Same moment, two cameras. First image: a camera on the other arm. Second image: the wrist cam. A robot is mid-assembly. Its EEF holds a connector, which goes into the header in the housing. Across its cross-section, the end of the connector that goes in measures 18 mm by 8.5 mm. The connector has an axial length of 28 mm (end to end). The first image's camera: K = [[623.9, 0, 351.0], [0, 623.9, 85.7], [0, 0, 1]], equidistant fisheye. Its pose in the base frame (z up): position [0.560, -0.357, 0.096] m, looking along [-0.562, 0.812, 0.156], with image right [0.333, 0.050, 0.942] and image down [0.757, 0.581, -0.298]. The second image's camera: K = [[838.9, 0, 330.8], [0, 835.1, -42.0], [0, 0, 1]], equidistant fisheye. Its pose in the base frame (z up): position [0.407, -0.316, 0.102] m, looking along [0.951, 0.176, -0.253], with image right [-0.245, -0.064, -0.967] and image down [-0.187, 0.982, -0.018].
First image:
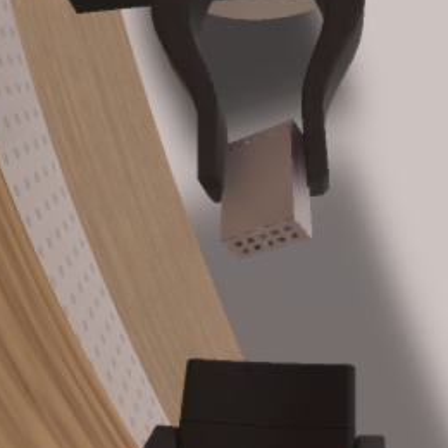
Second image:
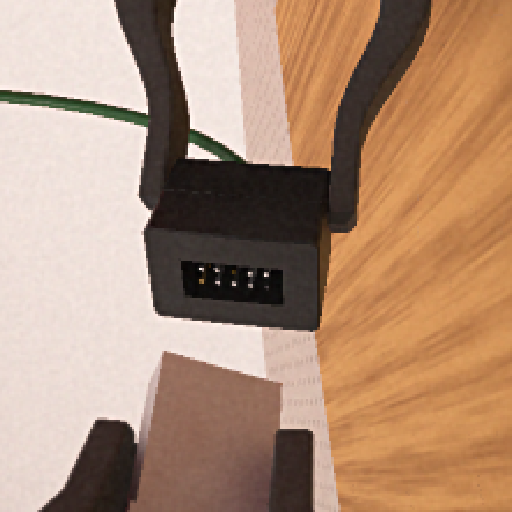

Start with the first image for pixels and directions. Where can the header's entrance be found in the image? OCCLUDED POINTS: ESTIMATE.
(275, 379)
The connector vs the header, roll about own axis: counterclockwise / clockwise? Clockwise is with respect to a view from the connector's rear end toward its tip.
clockwise
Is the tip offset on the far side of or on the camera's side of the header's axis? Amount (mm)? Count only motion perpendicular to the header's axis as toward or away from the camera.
camera's side, 5.2 mm
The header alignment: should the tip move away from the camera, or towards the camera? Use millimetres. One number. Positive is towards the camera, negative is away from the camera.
-5.2
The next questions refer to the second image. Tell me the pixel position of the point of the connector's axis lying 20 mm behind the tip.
(201, 493)
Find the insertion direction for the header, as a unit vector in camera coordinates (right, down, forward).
[0.09, -0.33, 0.94]
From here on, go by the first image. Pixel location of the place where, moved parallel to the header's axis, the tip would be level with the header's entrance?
(254, 369)
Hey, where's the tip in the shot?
(265, 240)
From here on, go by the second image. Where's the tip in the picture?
(215, 381)
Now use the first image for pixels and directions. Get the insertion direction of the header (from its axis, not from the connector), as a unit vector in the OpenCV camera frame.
[0.00, 0.71, -0.70]
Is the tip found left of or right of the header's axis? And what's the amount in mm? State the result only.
left, 4.2 mm
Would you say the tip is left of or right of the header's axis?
left
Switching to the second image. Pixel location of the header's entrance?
(232, 283)
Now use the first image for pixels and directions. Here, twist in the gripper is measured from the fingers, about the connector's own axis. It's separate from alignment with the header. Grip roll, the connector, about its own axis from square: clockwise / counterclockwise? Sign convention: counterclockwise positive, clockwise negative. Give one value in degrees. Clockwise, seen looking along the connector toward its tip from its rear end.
-22
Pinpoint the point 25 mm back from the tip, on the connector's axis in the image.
(265, 154)
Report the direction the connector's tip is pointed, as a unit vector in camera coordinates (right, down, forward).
[0.10, 0.66, -0.75]
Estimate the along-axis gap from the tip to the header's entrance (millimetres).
29.3 mm
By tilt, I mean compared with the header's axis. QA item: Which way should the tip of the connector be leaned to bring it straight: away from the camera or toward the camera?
The tip should be leaned 5° away from the camera.
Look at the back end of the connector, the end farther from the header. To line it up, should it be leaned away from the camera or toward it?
Toward it
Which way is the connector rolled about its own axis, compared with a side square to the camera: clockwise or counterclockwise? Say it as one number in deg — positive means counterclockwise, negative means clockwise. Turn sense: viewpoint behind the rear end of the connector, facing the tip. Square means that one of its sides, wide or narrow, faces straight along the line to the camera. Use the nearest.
-29
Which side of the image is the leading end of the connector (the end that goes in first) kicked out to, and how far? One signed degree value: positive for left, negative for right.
-5°
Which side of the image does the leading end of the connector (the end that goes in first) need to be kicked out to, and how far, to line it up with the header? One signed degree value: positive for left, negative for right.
5°
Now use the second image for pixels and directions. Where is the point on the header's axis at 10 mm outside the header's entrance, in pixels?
(220, 320)
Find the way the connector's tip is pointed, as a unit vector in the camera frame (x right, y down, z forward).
[-0.01, -0.39, 0.92]
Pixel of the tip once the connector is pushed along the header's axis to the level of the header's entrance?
(248, 261)
